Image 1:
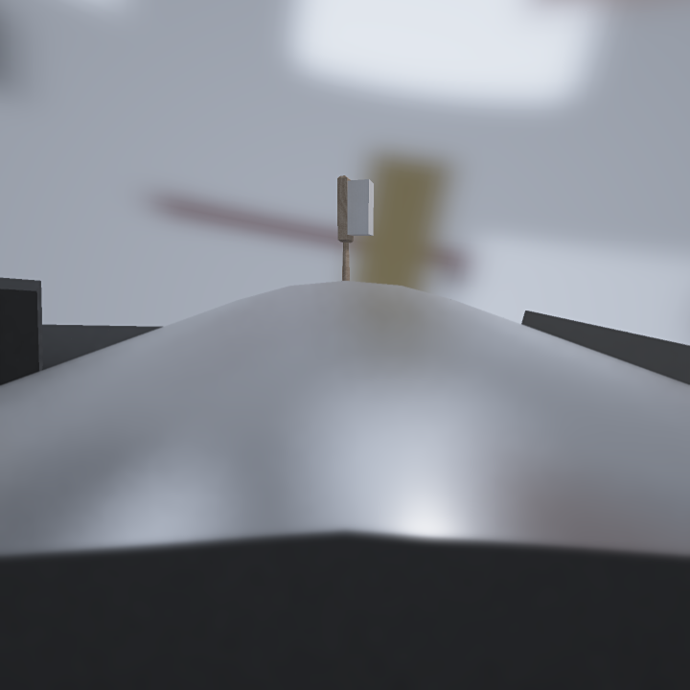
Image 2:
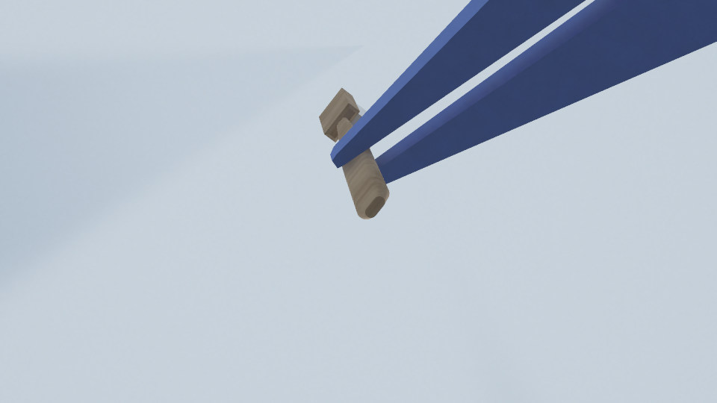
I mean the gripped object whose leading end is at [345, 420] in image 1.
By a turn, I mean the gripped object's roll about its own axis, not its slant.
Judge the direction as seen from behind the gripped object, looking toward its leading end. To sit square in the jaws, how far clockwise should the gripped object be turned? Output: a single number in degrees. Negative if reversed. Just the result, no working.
-17
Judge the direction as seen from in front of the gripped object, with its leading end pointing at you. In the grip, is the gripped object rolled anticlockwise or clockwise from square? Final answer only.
anticlockwise
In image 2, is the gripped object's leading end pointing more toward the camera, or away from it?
toward
